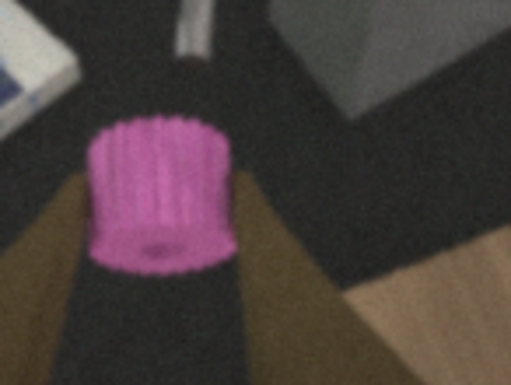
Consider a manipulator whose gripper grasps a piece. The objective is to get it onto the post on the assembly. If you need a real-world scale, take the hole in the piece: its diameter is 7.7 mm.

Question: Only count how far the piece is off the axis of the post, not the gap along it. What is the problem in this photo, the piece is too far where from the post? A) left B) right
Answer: A

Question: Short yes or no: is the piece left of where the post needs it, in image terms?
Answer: Yes

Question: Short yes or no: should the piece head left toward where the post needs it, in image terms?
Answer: No

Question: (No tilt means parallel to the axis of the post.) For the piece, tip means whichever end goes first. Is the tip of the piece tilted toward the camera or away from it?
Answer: away

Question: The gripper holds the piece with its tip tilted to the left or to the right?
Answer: The tip is tilted to the left.
